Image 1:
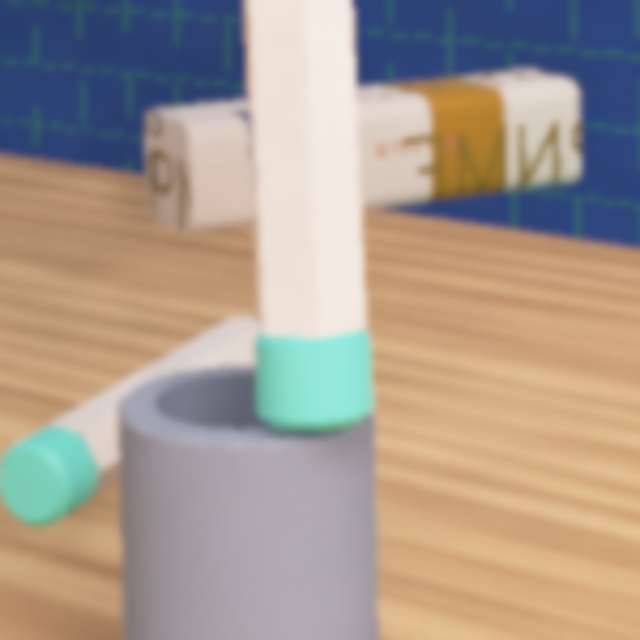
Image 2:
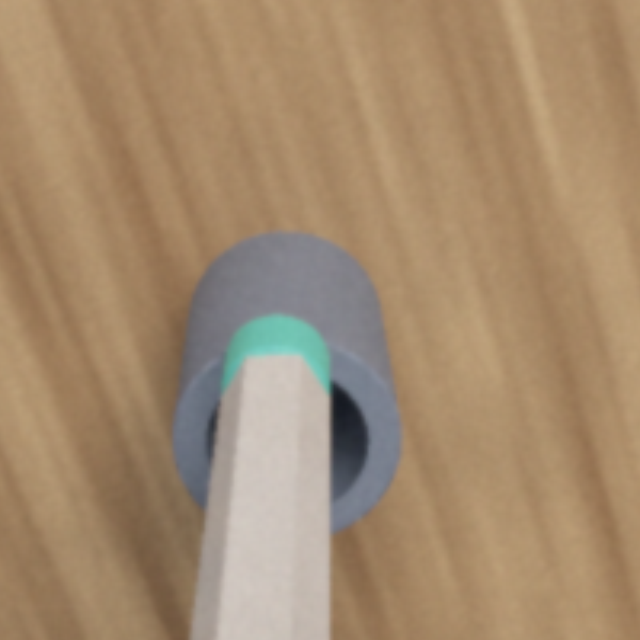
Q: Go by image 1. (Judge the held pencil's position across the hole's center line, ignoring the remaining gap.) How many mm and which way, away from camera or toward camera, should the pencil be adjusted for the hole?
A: 8 mm away from the camera.
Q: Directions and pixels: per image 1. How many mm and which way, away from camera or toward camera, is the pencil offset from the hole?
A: 8 mm toward the camera.
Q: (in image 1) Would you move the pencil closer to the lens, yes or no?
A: No
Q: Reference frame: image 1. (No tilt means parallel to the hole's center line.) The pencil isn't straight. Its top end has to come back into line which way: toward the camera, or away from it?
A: toward
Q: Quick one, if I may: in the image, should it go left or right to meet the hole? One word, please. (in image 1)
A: left
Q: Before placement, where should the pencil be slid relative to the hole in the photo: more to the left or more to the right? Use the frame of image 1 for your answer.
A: It should be slid more to the left.
